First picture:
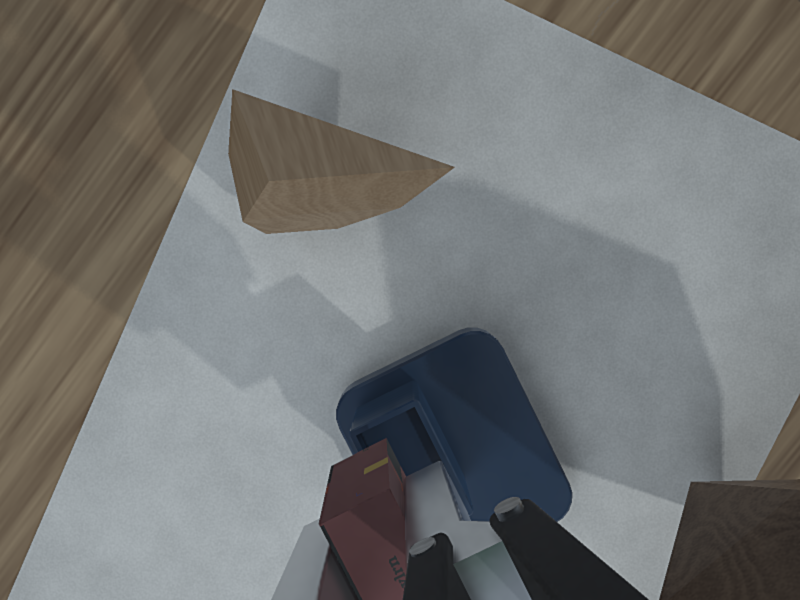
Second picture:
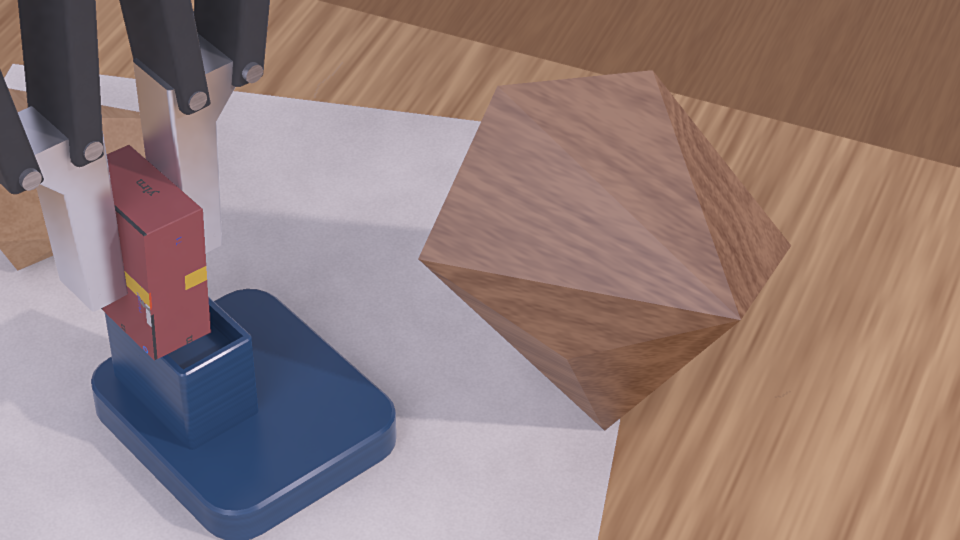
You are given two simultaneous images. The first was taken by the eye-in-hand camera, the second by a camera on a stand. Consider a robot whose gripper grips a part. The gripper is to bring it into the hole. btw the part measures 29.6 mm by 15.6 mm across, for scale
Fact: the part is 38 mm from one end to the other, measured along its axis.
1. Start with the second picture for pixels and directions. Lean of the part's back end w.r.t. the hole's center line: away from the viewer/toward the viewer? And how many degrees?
1° away
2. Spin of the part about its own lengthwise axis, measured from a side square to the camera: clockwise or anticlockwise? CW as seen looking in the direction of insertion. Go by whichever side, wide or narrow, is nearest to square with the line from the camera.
Anticlockwise
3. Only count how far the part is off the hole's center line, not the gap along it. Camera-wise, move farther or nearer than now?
Farther
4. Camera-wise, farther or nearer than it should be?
Nearer
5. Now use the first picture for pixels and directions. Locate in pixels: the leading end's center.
(384, 502)
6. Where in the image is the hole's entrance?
(411, 473)
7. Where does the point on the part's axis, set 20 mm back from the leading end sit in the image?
(386, 535)
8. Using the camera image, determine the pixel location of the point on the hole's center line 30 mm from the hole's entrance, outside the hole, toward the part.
(413, 519)
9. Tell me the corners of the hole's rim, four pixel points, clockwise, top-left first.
(355, 435), (414, 406), (466, 510), (408, 538)
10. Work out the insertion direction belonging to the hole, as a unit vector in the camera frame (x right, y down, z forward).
[0.00, -0.08, 1.00]
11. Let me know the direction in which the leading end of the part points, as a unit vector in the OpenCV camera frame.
[-0.04, -0.05, 1.00]
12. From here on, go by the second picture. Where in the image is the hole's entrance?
(176, 317)
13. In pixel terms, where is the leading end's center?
(147, 313)
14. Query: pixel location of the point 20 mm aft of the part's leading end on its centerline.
(141, 248)
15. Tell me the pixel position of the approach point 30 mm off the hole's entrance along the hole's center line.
(163, 224)
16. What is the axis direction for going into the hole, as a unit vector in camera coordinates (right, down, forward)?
[-0.01, 0.73, 0.68]
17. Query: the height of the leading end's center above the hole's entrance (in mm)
7.8
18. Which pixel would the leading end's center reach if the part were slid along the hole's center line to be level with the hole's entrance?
(150, 336)
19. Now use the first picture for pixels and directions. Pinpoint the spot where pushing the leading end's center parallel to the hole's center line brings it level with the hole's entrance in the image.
(385, 491)
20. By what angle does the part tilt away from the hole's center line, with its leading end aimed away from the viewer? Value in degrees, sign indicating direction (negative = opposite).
1
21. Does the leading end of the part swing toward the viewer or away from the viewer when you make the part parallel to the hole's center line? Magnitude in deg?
1° toward
